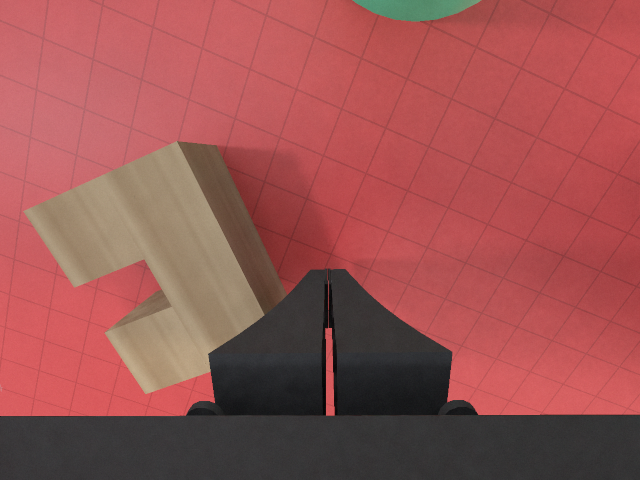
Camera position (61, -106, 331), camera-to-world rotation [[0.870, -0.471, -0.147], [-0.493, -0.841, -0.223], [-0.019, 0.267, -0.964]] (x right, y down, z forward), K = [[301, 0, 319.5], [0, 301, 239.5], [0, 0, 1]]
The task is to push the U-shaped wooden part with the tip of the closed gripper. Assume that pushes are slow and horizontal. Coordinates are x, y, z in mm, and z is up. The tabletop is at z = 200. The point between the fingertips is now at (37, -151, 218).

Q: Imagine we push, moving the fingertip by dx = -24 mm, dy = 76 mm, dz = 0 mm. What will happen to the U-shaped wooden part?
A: It slides, and turns counterclockwise by about 20° (seen from above).

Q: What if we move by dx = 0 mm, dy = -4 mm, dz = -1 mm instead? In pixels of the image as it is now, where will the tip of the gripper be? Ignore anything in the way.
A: (332, 295)

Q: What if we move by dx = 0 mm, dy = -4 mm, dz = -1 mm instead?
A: (333, 295)
